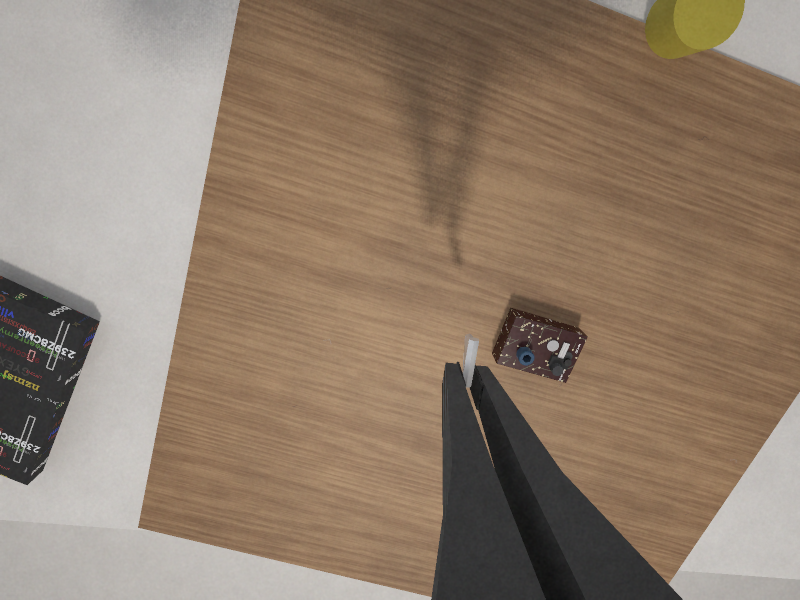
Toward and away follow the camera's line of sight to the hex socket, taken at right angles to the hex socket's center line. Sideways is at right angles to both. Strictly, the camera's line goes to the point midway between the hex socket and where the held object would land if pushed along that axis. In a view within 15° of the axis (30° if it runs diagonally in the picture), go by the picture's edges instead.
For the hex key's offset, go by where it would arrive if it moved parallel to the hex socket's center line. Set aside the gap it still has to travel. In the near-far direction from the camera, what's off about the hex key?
It's too near the camera.
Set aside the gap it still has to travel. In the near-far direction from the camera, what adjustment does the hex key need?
Move it farther from the camera.
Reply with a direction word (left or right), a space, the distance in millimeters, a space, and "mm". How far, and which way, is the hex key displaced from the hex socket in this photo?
left 19.7 mm
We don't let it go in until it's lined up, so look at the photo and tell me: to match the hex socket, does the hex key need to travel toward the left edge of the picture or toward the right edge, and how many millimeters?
Toward the right edge, 19.7 mm
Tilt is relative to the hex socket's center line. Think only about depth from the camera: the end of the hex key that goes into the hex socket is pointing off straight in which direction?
Away from the camera
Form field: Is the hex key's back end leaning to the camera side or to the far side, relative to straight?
The back end leans 7.5° to the camera side.
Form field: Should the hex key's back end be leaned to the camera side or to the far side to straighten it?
The back end should be leaned 7.5° to the far side.
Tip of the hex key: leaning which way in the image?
Right
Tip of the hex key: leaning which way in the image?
Right
